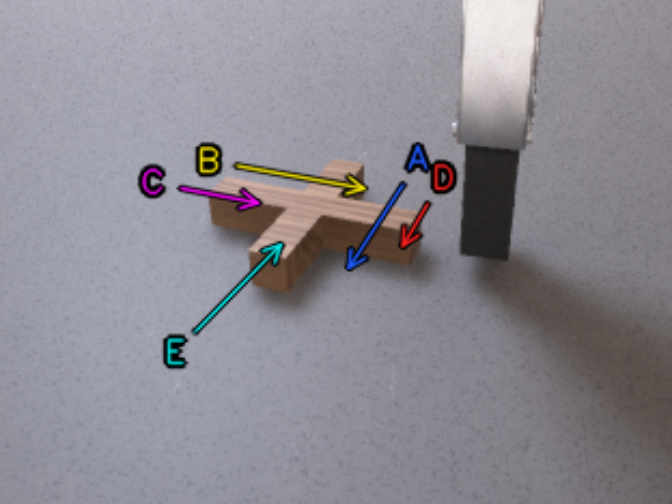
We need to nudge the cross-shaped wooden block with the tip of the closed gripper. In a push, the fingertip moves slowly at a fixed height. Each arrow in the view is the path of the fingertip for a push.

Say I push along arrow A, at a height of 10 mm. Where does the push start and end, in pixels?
From [403, 184] to [348, 267]

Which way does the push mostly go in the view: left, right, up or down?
down

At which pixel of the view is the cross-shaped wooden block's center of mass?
[313, 218]

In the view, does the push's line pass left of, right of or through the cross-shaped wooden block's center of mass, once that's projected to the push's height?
Right of it

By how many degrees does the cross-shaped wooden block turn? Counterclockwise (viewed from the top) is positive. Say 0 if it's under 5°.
-52
